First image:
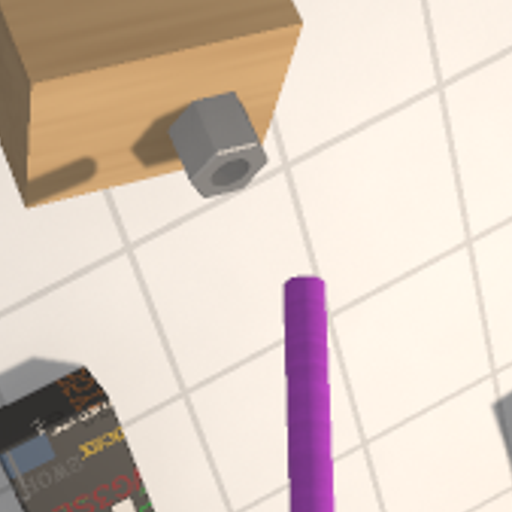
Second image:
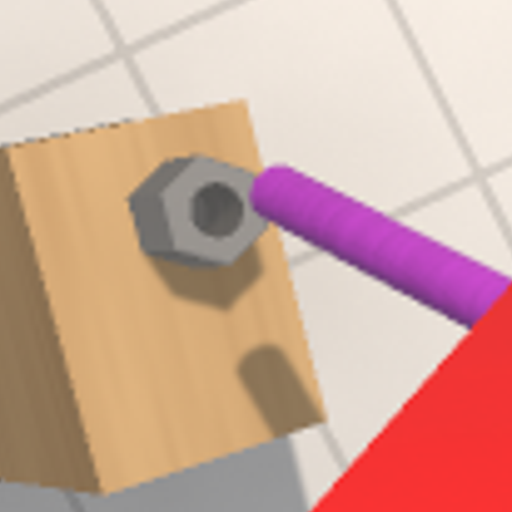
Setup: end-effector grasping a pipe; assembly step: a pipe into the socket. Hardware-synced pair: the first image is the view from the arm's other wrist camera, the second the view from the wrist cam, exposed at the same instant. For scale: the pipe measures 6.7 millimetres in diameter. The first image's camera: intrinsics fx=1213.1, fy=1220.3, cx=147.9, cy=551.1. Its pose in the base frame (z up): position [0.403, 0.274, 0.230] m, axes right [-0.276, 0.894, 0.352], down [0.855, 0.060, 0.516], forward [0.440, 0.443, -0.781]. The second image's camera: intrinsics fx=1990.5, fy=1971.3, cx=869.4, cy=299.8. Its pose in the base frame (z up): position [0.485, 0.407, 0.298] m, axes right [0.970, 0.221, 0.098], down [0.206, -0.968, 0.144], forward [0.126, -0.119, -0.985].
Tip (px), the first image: (304, 286)
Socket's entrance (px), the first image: (230, 172)
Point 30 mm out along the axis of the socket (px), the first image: (299, 328)
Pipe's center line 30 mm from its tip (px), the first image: (310, 465)
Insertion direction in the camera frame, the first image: [-0.35, -0.90, 0.26]
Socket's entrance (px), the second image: (217, 210)
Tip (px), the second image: (276, 192)
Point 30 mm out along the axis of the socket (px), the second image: (332, 197)
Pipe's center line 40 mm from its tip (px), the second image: (491, 304)
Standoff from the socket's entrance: 25 mm
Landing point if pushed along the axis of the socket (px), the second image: (182, 203)
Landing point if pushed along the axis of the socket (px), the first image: (244, 155)

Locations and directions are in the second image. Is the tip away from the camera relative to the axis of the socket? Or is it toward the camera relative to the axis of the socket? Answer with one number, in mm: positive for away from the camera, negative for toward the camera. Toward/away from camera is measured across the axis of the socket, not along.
-4

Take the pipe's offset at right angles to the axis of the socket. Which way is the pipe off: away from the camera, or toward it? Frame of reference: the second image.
toward

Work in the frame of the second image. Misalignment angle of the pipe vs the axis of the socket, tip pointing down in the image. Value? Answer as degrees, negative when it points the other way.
-20

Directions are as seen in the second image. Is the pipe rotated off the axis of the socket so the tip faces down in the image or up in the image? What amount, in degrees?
Up, 20°

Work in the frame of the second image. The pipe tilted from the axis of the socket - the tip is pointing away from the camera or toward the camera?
Toward

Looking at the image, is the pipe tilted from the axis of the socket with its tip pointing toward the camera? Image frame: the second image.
Yes
